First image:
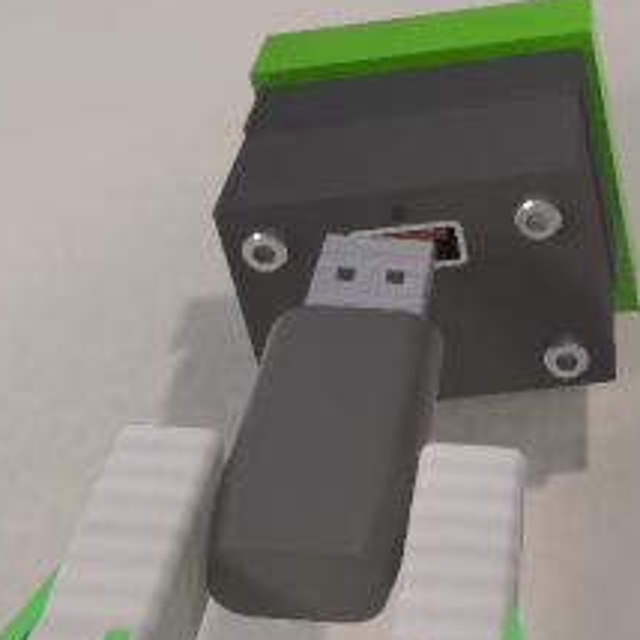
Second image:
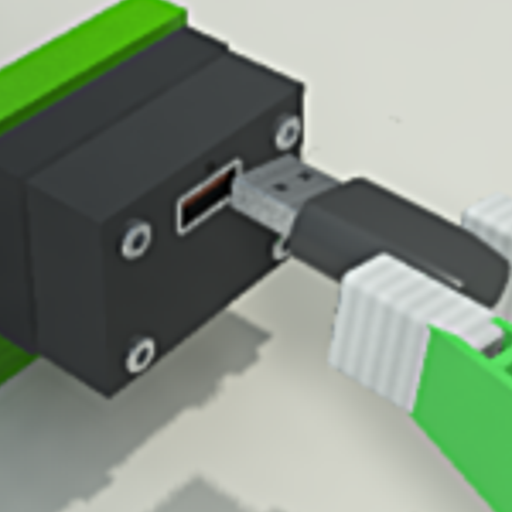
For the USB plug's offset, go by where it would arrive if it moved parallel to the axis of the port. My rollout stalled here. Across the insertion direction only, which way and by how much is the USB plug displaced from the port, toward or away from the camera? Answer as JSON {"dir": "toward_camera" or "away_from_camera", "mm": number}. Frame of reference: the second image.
{"dir": "toward_camera", "mm": 5}
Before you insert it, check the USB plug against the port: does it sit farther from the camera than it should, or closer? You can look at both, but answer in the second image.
Closer
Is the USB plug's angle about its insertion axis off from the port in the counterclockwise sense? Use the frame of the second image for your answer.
No.
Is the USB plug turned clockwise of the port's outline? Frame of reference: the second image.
Yes.
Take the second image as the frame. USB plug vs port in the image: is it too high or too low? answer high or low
high
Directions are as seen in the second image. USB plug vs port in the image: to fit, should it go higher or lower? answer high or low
low
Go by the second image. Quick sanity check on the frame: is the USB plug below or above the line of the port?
Above
